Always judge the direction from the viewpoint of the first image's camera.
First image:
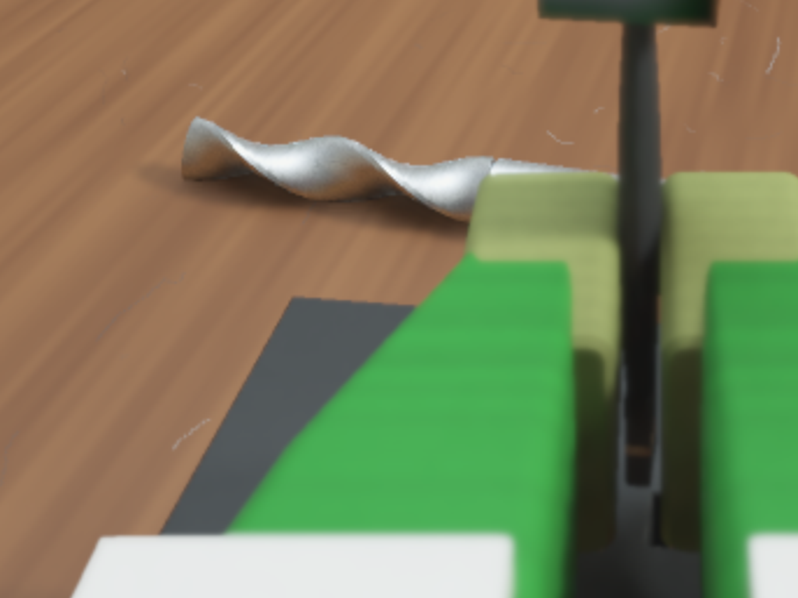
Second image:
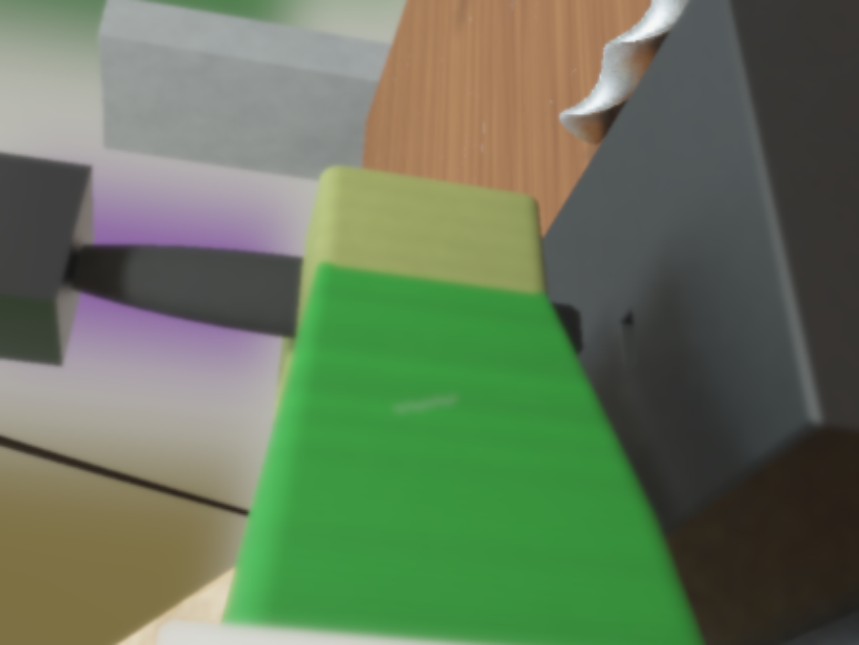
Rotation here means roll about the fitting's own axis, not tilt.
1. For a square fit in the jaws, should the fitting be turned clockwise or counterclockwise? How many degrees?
6° counterclockwise
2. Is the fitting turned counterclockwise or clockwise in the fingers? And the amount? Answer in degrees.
6° clockwise
